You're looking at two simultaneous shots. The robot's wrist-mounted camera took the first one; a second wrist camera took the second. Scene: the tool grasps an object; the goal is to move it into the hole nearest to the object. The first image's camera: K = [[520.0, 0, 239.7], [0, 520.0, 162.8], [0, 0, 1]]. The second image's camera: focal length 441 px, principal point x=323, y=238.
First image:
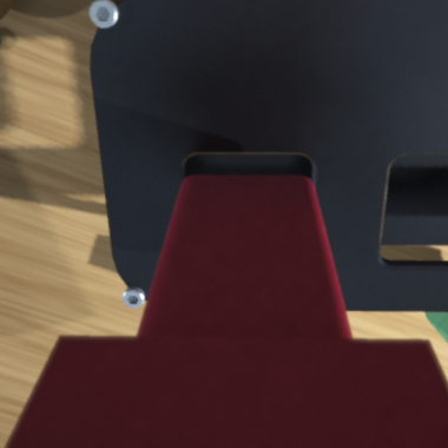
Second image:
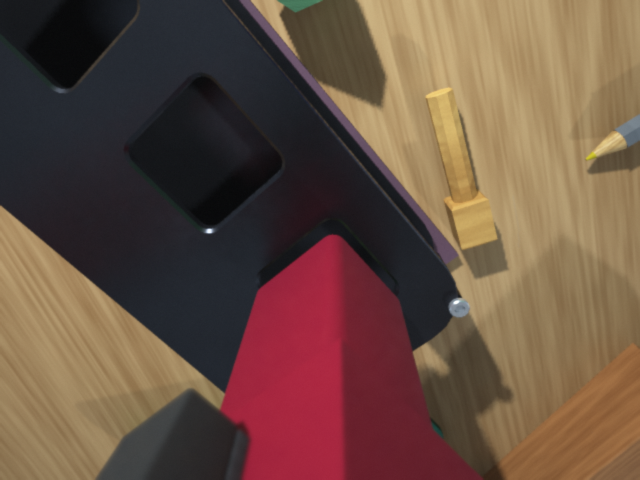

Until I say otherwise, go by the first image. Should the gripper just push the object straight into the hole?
Yes. It's lined up and straight, so slide it straight in.
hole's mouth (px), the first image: x=248, y=213
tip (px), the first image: x=247, y=233
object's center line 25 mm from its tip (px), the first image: x=246, y=291
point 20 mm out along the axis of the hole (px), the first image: x=247, y=252
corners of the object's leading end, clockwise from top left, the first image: x=179, y=174, x=315, y=175, x=309, y=287, x=185, y=286
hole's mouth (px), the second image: x=327, y=285
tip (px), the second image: x=328, y=300
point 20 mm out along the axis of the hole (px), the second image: x=326, y=318
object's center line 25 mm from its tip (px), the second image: x=327, y=350
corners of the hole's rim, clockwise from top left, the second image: x=252, y=279, x=333, y=215, x=402, y=290, x=322, y=346
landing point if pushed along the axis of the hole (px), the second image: x=328, y=284
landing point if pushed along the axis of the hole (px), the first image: x=247, y=214
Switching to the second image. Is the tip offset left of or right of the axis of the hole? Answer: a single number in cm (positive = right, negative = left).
0.04
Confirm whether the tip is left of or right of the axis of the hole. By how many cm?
right, 0.04 cm
